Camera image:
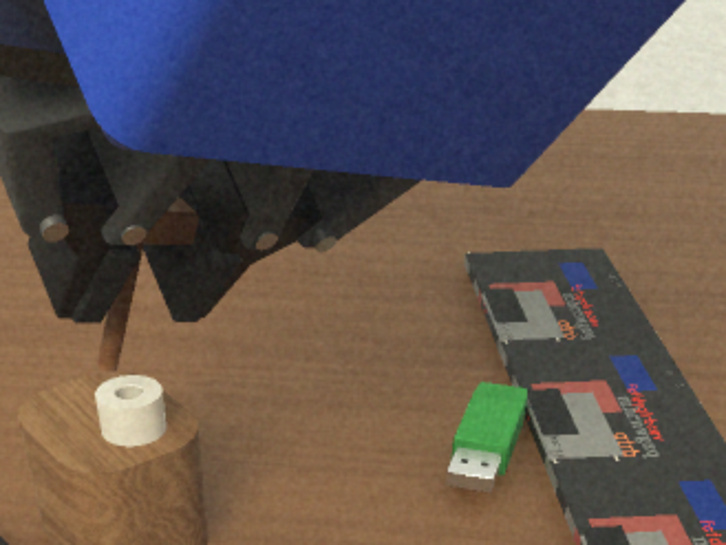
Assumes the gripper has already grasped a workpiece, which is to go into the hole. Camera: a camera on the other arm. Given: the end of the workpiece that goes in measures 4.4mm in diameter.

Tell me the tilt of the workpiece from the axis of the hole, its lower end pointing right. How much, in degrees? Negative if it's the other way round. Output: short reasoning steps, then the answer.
Lower end at (107, 366)
10 mm back along its center line: (116, 322)
If it were straight, that would be at (100, 321)
The difference has a component of 15.6 px right
At about 4.88 px/mm, that's 15.6 / 4.88 = 3.2 mm
Its back end leans asin(3.2 / 10) = 19° that way, so its lower end points left
Answer: -19
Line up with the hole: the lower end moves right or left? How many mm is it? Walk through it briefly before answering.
Lower end at (107, 366), hole at (128, 391)
Gap along the axis ≈ 7.8 mm
Pushed straight in, it lands at (112, 399)
Its miss has a component of 17.5 px left
Scale that way ≈ 4.6 px/mm
Offset = 17.5 / 4.6 = 3.8 mm
Answer: Right, 3.8 mm
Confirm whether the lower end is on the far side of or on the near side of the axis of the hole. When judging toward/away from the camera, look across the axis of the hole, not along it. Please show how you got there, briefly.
Lower end at (107, 366), hole at (128, 391)
Gap along the axis ≈ 7.8 mm
Pushed straight in, it lands at (112, 399)
Its miss has a component of 5.7 px to the near side
Scale that way ≈ 2.29 px/mm
Offset = 5.7 / 2.29 = 2.5 mm
Answer: Near side
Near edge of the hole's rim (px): (129, 398)
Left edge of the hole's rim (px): (115, 393)
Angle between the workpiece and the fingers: 25°
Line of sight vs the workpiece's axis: 63°
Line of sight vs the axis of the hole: 61°
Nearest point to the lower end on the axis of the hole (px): (124, 358)
